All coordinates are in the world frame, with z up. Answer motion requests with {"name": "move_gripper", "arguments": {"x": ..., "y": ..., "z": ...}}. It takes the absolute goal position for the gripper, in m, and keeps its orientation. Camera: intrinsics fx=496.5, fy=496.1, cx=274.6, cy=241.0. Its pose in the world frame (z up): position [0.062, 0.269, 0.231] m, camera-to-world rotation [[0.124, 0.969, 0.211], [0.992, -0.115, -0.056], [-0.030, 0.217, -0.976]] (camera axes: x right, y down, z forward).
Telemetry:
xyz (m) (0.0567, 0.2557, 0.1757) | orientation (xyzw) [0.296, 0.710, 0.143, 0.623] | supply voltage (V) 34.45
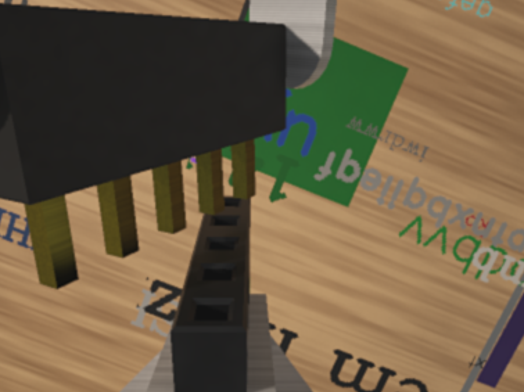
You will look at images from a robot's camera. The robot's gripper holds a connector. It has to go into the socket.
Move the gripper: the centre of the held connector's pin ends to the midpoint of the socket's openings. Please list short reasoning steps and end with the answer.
Now at (0.0567, 0.2557, 0.1757)
Move by (0.0030, 0.0051, -0.0033)
x: 0.0567 + 0.0030 = 0.0597
y: 0.2557 + 0.0051 = 0.2608
z: 0.1757 - 0.0033 = 0.1724
=> {"name": "move_gripper", "arguments": {"x": 0.0597, "y": 0.2608, "z": 0.1724}}
